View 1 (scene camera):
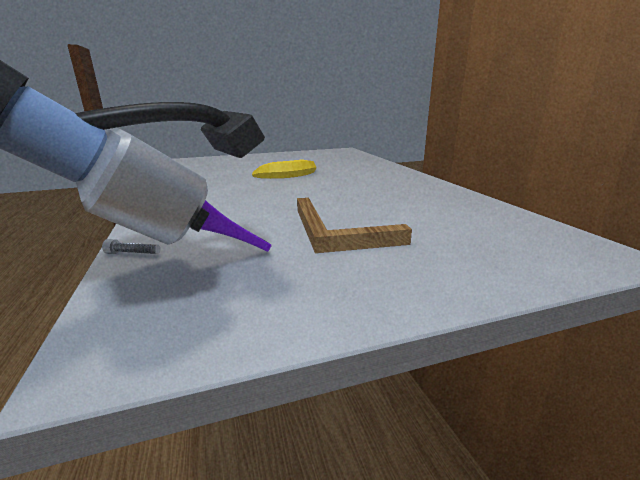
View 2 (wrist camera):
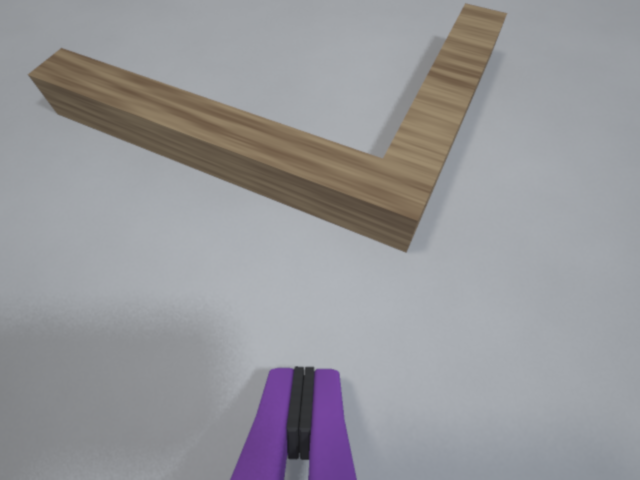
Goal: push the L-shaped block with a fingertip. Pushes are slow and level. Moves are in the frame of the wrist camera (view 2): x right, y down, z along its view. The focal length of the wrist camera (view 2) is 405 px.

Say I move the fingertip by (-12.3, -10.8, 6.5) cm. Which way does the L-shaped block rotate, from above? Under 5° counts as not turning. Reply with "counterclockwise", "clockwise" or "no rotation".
no rotation

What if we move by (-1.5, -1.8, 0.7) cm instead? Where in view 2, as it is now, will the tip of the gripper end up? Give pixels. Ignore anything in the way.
(249, 299)
